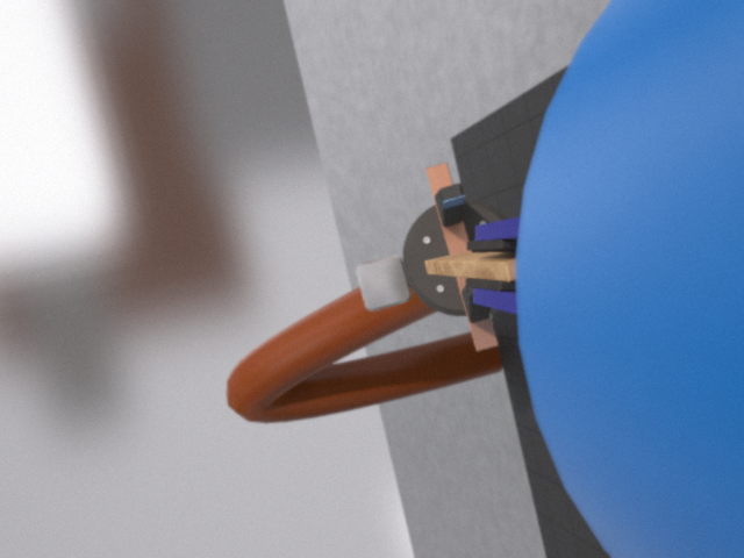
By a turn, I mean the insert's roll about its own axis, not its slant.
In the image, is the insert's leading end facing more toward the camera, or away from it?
away
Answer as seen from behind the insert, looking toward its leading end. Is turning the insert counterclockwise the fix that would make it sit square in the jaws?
no
